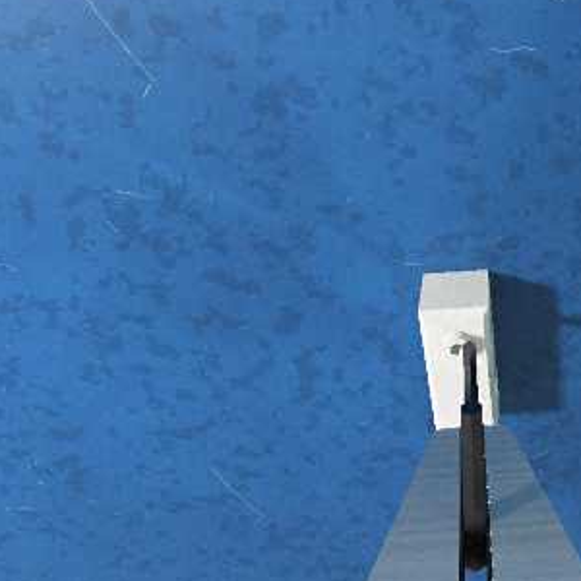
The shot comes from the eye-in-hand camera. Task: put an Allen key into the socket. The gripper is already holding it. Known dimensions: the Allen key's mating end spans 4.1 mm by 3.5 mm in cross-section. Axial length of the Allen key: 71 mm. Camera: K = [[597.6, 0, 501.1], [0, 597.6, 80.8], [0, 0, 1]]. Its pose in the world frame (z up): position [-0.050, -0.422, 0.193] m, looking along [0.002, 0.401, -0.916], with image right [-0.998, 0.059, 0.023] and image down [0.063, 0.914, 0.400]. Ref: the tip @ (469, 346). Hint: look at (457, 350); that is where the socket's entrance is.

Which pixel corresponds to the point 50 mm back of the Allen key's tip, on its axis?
(473, 469)

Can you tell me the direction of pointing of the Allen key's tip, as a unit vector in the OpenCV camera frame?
[-0.07, -0.04, 1.00]

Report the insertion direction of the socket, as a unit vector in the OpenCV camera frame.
[-0.02, -0.40, 0.92]

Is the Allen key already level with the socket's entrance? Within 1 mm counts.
Yes

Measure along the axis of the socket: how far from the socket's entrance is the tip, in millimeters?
0.8 mm

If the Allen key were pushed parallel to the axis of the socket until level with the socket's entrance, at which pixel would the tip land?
(469, 344)

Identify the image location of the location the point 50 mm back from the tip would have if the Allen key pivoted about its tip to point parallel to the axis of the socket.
(463, 543)

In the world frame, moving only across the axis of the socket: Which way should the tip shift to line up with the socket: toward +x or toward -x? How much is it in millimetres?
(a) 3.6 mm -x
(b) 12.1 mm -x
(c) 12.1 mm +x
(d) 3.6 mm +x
d

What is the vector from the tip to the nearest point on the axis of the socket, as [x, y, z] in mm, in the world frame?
[3.6, 1.7, 0.0]

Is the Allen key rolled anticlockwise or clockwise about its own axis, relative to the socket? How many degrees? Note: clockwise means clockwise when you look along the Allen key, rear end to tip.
Unclear from this view: somewhere between 33° clockwise and 10° anticlockwise. I'd look again from closer, or from another side.

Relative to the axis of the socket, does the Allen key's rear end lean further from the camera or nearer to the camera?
Nearer

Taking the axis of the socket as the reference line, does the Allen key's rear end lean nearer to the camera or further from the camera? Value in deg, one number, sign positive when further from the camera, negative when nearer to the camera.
-21
